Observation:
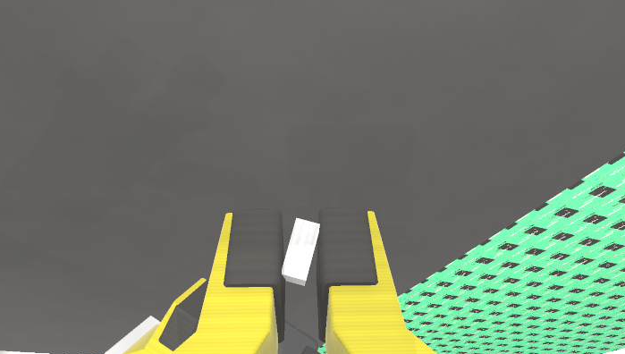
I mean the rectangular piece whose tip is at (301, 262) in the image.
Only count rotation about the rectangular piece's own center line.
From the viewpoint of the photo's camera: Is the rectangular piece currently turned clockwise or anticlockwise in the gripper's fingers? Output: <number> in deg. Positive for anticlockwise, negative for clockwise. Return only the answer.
-15.9
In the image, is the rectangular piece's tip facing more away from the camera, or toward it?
away
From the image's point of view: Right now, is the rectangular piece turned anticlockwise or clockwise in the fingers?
clockwise
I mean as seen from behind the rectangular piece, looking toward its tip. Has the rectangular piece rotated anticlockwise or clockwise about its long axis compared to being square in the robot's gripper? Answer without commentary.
clockwise
